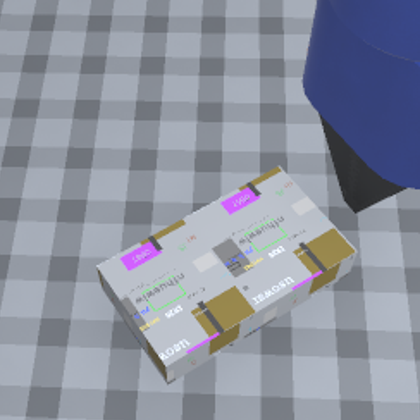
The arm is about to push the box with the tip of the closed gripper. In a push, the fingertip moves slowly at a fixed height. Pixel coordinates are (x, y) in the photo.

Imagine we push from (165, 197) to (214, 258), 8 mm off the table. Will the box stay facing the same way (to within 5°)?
Yes.
